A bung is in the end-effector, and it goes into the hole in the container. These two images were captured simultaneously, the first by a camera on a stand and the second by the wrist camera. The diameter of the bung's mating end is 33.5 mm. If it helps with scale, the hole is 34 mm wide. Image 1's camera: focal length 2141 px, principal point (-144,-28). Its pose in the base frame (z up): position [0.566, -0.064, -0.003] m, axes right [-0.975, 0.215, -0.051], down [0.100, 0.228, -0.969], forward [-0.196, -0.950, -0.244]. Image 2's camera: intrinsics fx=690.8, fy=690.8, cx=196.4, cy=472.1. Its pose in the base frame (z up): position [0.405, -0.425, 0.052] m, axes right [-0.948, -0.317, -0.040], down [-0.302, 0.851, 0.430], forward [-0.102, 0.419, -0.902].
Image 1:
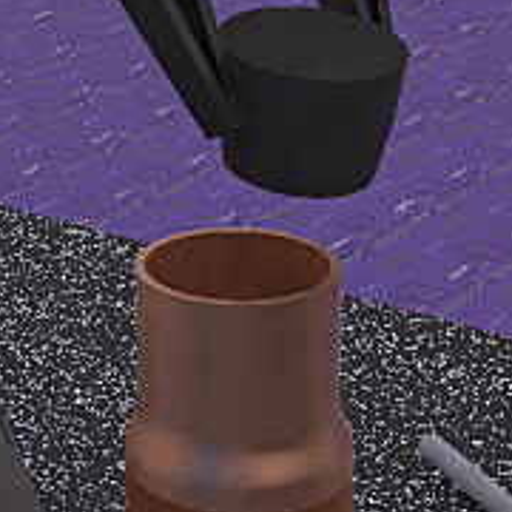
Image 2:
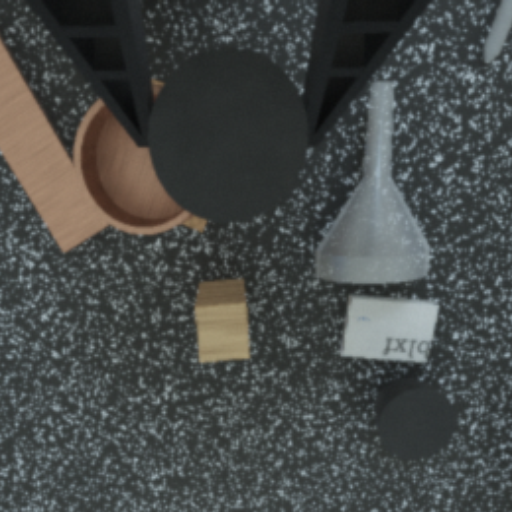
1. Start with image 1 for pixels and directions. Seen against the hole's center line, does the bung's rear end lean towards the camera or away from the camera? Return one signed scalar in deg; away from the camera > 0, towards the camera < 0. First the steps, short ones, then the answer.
If it were straight, the bung would be seen about 71° from end-on
It's seen about 65° from end-on
Its rear end leans 71 - 65 = 6° towards the camera, so its leading end points away from the camera
So: -6

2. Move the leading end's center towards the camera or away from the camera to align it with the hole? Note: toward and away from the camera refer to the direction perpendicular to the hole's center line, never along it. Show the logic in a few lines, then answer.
Leading end at (298,163), hole at (236,264)
Gap along the axis ≈ 12.0 mm
Pushed straight in, it lands at (298,222)
Its miss has a component of 43.2 px away from the camera
Scale that way ≈ 1.95 px/mm
Offset = 43.2 / 1.95 = 22.2 mm
So: Towards

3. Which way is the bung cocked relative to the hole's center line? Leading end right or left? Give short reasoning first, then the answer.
Leading end at (298,163)
20 mm back along its center line: (309,68)
If it were straight, that would be at (298,64)
The difference has a component of 11.4 px right
At about 5.38 px/mm, that's 11.4 / 5.38 = 2.1 mm
Its rear end leans asin(2.1 / 20) = 6° that way, so its leading end points left
So: Left

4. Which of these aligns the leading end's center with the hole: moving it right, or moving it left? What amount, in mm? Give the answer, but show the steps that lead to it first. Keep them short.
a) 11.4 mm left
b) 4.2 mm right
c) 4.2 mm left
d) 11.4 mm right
Leading end at (298,163), hole at (236,264)
Gap along the axis ≈ 12.0 mm
Pushed straight in, it lands at (298,222)
Its miss has a component of 61.6 px right
Scale that way ≈ 5.38 px/mm
Offset = 61.6 / 5.38 = 11.4 mm
So: a
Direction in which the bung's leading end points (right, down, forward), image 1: [-0.03, 0.93, 0.36]
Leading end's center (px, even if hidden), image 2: (227,124)
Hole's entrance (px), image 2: (141,162)
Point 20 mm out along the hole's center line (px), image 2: (132,164)
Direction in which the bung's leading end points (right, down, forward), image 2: [0.03, -0.56, 0.83]
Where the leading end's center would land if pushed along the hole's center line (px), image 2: (227,125)
